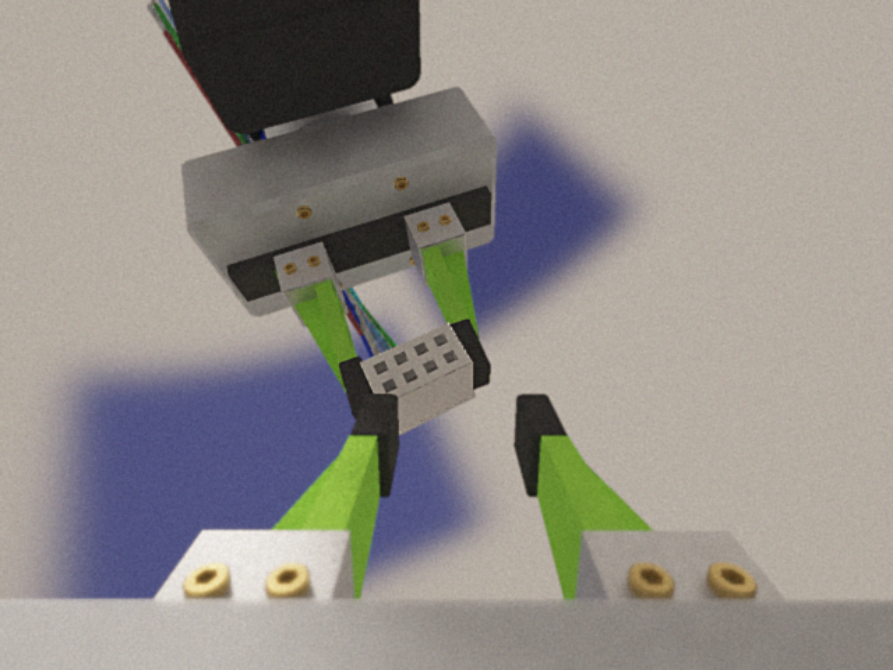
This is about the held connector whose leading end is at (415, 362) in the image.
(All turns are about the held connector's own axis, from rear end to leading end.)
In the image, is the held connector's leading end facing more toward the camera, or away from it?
Toward

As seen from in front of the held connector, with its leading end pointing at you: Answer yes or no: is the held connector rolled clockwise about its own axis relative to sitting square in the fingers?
No
